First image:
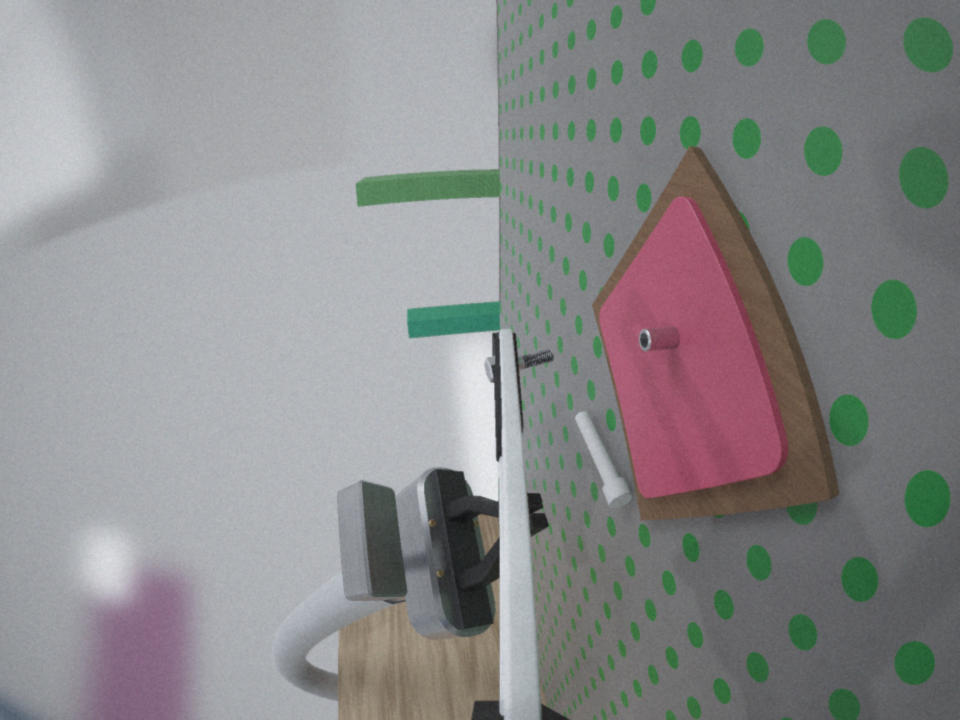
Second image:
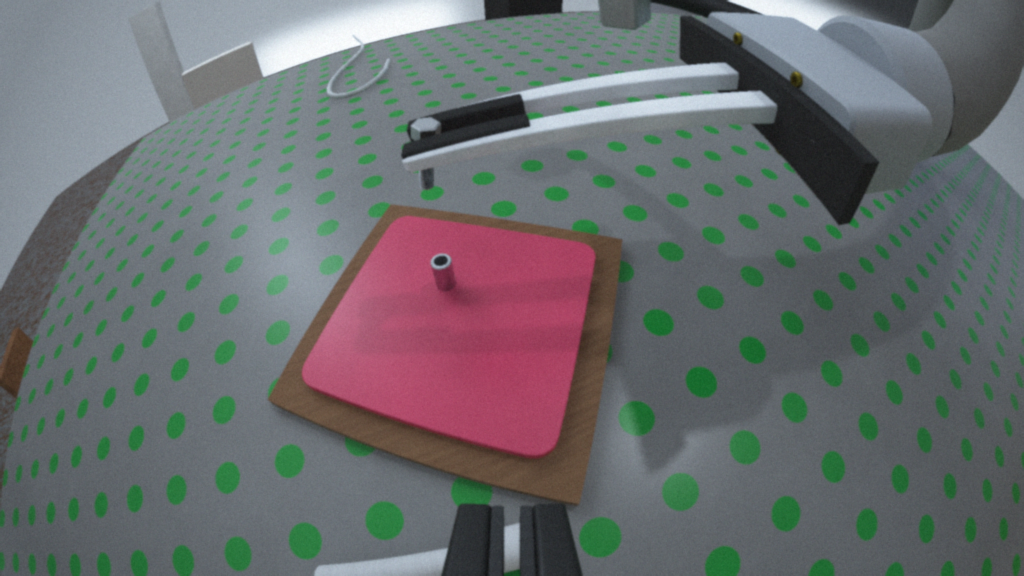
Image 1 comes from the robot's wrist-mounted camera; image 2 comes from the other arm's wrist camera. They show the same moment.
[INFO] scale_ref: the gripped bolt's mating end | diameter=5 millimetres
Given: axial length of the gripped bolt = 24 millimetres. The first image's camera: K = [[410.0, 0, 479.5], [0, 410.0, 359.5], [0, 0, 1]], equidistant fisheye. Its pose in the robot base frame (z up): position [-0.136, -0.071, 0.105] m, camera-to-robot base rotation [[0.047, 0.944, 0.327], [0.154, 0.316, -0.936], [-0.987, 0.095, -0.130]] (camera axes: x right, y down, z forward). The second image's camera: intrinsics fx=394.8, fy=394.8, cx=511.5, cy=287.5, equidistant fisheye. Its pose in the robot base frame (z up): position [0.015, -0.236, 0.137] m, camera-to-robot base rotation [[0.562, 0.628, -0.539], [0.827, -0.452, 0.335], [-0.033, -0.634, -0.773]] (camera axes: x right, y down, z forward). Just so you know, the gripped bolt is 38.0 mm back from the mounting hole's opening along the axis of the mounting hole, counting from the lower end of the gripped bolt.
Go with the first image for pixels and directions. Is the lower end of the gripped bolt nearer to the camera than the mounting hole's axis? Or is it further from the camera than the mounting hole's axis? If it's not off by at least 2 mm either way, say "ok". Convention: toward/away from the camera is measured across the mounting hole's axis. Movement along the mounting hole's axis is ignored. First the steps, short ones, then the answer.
The first image: tip at (551, 355), mounting hole at (644, 340)
The second image: tip at (426, 185), mounting hole at (440, 260)
Let g be the gap along the axis, d the offset away from the first image's camera, and s the offset downward in the first image
s ≈ 2.2 mm
In the first image it looks 32.9 mm out along the axis: 0.86 g + 0.51 d = 32.9
In the second image it looks 25.4 mm out along the axis: 0.71 g - 0.42 d - 0.57 s = 25.4
Solving: g = 37.9 mm, d = 0.6 mm
=> ok
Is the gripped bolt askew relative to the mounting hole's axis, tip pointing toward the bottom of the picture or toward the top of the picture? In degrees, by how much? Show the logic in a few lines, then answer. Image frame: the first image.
Tip at (551, 355)
20 mm back along its center line: (498, 368)
If it were straight, that would be at (495, 360)
The difference has a component of 7.9 px toward the bottom of the picture
At about 2.93 px/mm, that's 7.9 / 2.93 = 2.7 mm
Its rear end leans asin(2.7 / 20) = 8° that way, so its tip points toward the top of the picture
=> 8 deg up
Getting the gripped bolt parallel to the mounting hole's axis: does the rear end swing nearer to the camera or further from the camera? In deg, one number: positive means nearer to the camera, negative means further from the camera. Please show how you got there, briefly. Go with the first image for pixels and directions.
If it were straight, the gripped bolt would be seen about 73° from end-on
It's seen about 68° from end-on
Its rear end leans 73 - 68 = 5° nearer to the camera, so its tip points further from the camera
=> -5
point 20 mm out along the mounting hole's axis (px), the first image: (597, 344)
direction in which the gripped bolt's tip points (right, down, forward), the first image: [0.95, -0.23, 0.21]
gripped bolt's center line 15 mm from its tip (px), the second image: (426, 147)
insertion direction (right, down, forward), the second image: [0.03, 0.63, 0.77]
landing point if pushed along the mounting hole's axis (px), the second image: (444, 263)
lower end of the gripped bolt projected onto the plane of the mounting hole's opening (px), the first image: (644, 346)
